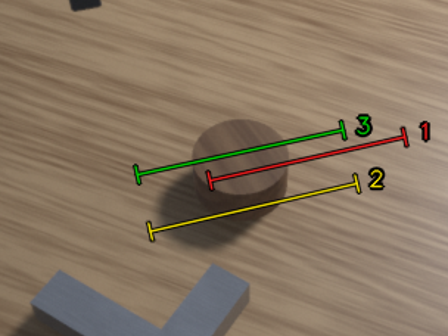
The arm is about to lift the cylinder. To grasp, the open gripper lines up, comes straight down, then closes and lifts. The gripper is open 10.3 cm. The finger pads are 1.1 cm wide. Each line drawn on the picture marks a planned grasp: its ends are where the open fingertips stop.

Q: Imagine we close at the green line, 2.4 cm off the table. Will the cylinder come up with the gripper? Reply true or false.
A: false
